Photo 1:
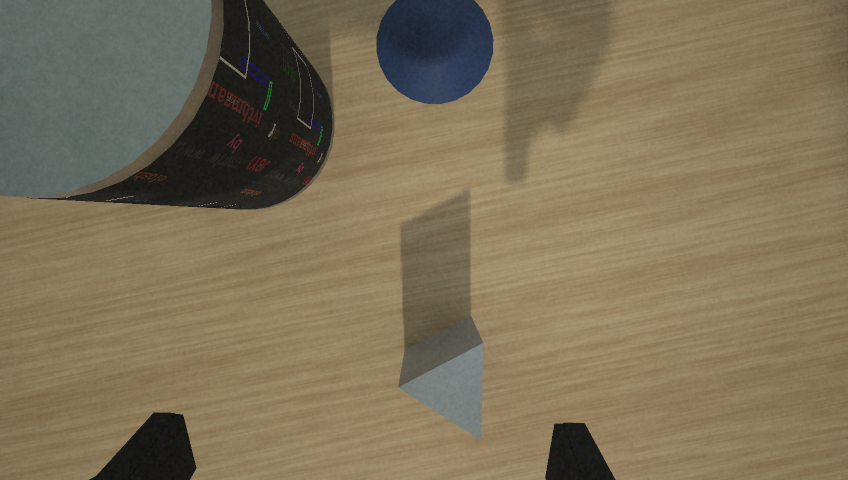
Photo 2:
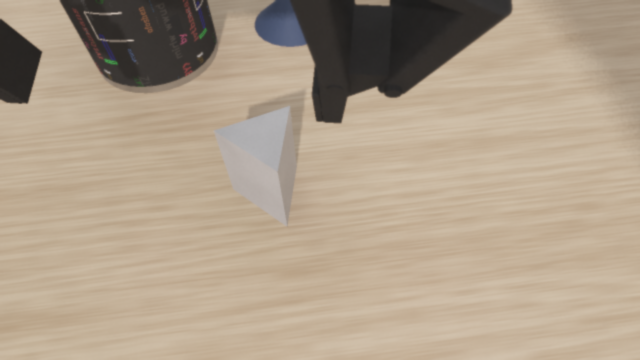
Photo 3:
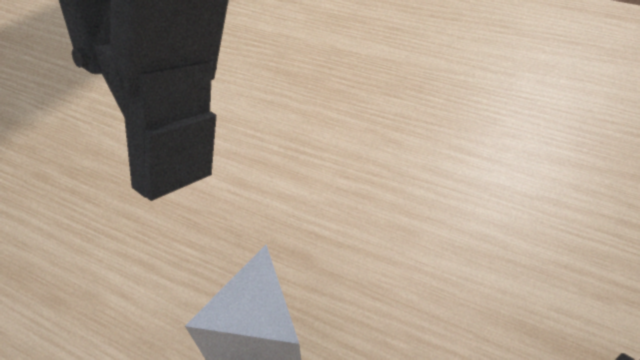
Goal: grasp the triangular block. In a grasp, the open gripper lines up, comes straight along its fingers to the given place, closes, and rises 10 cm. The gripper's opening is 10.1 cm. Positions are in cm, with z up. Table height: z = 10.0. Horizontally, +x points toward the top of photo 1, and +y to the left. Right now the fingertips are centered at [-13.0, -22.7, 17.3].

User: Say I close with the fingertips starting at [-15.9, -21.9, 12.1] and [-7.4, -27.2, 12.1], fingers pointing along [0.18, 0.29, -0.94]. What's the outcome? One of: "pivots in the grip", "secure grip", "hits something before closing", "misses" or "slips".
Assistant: secure grip
